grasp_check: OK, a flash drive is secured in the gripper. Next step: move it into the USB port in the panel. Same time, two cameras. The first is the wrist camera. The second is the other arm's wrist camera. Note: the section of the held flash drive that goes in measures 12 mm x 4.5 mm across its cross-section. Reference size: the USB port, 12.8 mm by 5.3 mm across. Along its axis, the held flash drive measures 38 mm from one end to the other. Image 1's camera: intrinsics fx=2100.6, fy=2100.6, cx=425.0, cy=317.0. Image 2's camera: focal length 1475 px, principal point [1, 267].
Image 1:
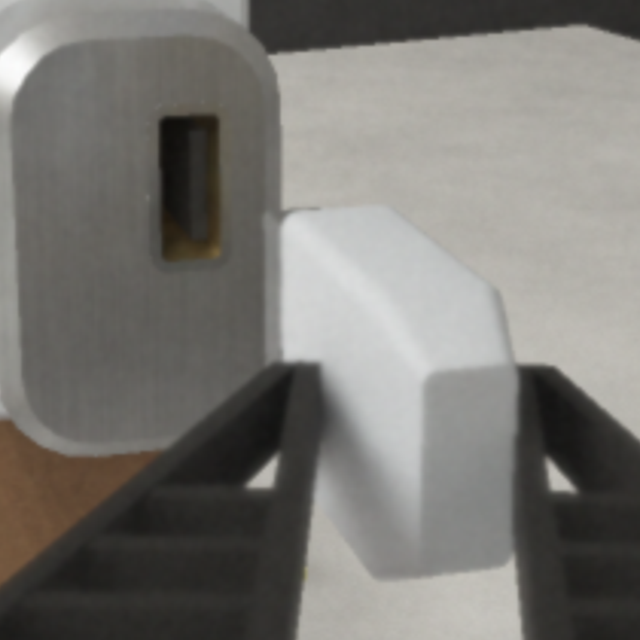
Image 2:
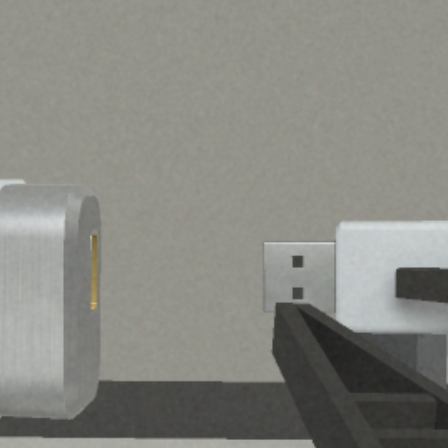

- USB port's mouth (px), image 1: [190, 188]
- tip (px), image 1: [294, 287]
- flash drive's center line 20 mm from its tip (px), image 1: [373, 371]
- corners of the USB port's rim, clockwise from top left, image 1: [157, 116], [219, 113], [221, 257], [161, 262]
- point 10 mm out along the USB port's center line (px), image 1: [217, 218]
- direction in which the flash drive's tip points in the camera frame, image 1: [-0.31, -0.28, 0.91]
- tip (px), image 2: [264, 276]
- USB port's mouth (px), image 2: [94, 271]
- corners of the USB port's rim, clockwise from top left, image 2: [91, 235], [96, 233], [96, 306], [91, 309]
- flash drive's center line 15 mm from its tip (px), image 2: [355, 276]
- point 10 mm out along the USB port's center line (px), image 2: [151, 272]
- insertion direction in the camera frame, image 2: [-0.97, -0.02, 0.24]
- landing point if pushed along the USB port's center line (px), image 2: [95, 272]
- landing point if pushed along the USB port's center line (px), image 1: [202, 190]

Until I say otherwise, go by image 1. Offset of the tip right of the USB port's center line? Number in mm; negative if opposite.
1.1

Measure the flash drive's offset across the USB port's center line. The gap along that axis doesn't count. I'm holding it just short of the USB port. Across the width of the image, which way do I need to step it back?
To the left.

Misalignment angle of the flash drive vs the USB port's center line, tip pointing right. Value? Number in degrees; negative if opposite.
1

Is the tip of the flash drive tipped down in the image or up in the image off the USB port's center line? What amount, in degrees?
1 degree down

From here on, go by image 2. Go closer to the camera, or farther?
Closer.
